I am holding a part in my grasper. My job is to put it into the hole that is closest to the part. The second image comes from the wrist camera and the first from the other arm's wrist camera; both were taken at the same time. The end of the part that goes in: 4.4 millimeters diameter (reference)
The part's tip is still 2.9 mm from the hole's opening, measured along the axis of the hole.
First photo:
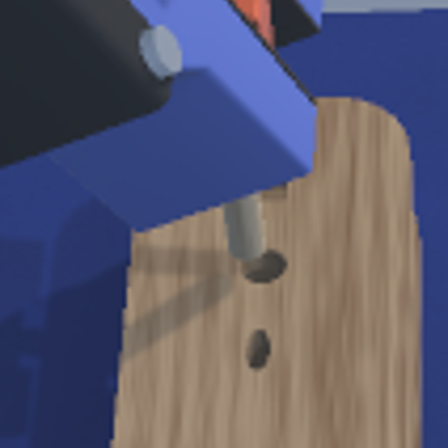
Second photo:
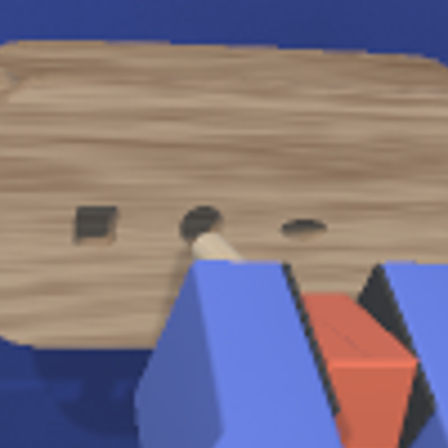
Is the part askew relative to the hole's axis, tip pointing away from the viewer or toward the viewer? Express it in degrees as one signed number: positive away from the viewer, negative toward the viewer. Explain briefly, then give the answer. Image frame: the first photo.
If it were straight, the part would be seen about 45° from end-on
It's seen about 40° from end-on
Its back end leans 45 - 40 = 5° toward the viewer, so its tip points away from the viewer
Final answer: 5
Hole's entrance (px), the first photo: [262, 265]
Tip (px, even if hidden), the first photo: [247, 249]
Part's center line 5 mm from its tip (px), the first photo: [244, 221]
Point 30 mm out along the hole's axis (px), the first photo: [227, 75]
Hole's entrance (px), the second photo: [202, 228]
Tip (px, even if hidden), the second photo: [207, 248]
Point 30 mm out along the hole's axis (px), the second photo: [285, 344]
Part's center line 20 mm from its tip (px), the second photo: [274, 315]
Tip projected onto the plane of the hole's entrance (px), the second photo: [200, 238]
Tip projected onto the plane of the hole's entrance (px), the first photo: [250, 266]
